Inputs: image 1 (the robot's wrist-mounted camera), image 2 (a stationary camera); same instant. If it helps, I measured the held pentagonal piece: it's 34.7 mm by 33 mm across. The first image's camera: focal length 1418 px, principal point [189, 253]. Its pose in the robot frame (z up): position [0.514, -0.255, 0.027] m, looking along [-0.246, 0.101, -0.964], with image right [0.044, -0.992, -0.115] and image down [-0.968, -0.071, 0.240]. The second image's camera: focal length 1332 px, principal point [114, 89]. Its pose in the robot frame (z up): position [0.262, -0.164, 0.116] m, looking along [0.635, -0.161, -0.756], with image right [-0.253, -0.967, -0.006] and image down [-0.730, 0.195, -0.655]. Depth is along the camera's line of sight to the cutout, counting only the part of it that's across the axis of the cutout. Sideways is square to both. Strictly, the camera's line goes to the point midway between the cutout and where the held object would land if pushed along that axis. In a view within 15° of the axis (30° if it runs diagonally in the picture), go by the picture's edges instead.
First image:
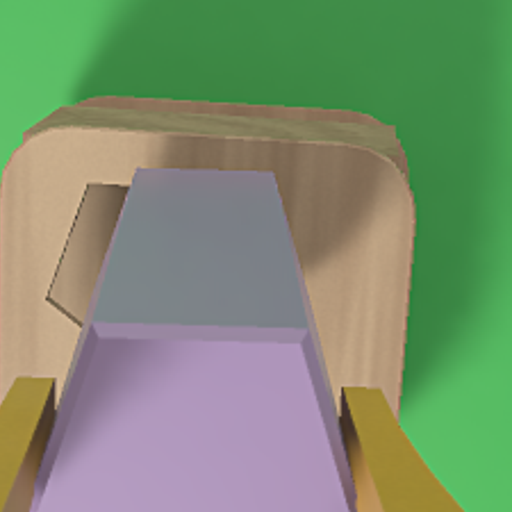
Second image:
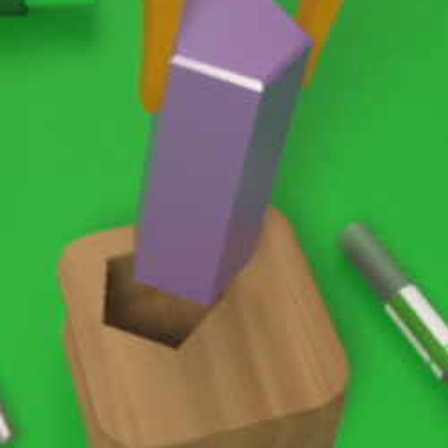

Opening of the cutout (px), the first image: [149, 274]
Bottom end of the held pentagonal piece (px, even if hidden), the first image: [202, 259]
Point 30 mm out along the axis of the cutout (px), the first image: [120, 326]
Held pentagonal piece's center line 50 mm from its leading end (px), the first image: [199, 355]
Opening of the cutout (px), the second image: [158, 292]
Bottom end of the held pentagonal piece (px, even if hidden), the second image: [186, 254]
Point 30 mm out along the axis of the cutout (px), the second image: [160, 230]
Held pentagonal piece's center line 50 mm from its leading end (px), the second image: [212, 136]
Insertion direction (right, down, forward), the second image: [0.01, 0.65, 0.76]
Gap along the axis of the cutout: 7.8 mm
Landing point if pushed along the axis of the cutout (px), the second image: [185, 269]
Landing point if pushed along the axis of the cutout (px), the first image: [207, 247]

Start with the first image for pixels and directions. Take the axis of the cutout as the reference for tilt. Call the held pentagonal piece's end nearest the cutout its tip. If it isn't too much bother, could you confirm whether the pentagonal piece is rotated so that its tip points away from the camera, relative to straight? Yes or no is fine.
Yes

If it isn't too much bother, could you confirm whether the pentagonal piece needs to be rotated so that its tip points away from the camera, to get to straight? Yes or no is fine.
No

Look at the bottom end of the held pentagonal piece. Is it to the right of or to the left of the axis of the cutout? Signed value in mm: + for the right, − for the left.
6.5

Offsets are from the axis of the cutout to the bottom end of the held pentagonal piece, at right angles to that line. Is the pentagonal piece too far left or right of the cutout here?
right

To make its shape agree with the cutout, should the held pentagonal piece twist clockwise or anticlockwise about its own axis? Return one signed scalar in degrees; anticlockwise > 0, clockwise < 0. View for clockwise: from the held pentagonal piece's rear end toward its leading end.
-1.0

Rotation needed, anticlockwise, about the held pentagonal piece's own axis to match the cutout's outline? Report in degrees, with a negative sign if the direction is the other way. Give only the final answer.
-1.0

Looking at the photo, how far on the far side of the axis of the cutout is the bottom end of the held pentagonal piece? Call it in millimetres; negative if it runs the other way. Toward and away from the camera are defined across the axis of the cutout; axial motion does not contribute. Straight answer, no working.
-8.6

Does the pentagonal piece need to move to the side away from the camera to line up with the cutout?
Yes

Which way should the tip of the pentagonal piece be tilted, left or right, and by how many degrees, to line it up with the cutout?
Right, 5.1 degrees

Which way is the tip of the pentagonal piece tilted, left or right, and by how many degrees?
Left, 5.1 degrees

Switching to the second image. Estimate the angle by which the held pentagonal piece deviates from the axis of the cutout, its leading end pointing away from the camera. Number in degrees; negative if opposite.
-2.3

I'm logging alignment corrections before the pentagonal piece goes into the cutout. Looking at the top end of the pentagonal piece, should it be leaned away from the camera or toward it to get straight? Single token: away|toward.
toward
